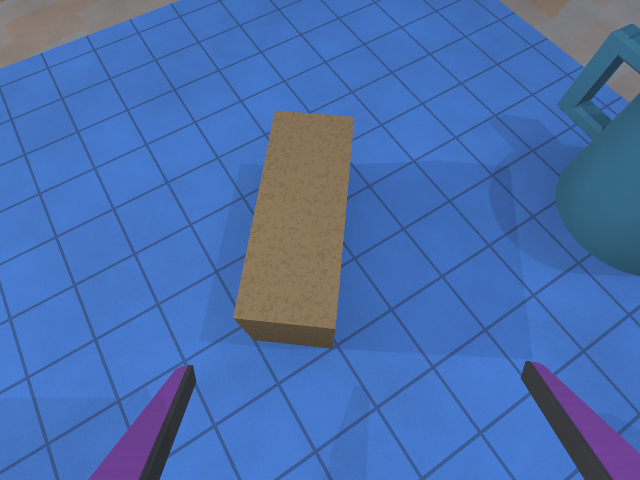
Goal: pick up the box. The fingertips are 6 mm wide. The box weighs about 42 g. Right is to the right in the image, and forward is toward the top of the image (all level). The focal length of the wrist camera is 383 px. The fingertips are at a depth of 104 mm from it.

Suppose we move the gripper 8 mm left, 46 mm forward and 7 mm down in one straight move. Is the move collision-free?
Yes

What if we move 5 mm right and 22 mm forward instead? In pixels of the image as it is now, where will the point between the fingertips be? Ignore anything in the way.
(373, 292)

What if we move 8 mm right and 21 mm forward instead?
(383, 296)

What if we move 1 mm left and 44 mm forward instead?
(350, 225)

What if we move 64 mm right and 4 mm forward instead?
(592, 356)
